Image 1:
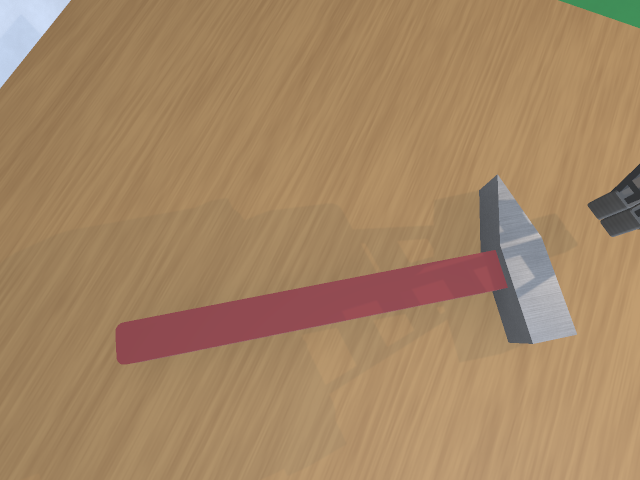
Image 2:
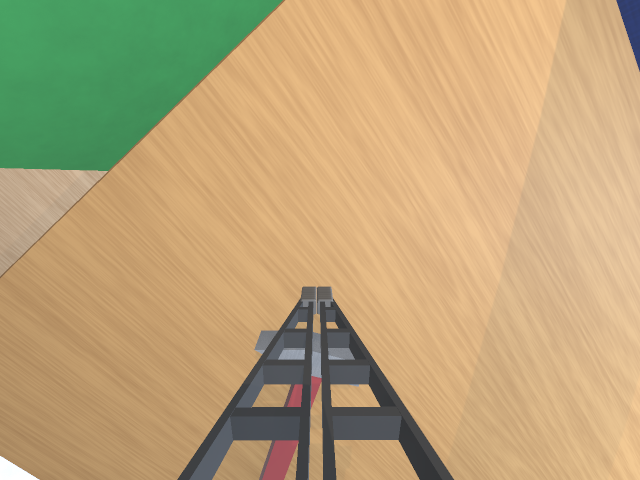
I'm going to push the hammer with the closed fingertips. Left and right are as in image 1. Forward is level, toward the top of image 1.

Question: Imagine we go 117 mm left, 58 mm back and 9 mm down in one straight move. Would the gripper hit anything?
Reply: Yes.
